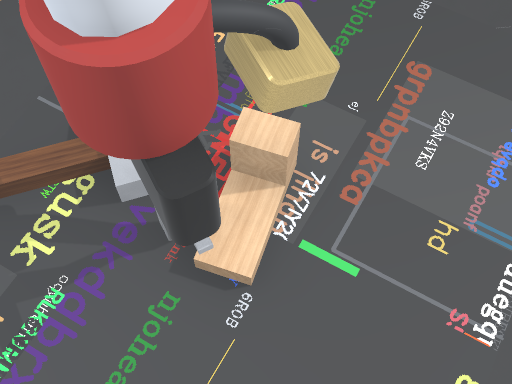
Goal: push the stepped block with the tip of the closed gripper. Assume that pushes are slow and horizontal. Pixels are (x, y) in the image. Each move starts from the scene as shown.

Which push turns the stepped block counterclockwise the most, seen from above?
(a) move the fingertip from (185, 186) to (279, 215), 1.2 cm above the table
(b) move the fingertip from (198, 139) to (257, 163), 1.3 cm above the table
(a)

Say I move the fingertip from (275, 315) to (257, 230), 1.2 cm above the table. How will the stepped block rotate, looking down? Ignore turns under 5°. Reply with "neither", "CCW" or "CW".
CW

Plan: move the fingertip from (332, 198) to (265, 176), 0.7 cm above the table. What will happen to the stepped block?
It slides, and turns counterclockwise by about 35° (seen from above).

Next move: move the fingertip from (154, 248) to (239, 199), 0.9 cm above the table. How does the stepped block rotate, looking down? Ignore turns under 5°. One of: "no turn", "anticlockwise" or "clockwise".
anticlockwise

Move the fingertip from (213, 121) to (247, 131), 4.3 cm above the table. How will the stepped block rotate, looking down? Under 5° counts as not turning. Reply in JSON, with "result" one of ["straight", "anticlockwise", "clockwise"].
{"result": "clockwise"}

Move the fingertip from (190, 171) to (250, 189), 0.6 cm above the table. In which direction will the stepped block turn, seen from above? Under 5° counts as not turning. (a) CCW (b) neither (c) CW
b

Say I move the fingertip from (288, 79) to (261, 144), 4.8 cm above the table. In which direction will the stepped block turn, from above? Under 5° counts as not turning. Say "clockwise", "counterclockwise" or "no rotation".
no rotation

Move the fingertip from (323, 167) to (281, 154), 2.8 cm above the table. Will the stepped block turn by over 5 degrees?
Yes

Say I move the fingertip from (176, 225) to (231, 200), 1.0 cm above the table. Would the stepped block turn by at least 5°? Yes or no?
Yes

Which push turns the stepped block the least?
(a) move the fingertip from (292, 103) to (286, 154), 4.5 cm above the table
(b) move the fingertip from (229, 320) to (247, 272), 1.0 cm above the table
(b)

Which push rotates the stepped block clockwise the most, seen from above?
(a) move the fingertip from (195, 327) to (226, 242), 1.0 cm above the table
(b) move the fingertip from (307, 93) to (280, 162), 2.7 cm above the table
(b)
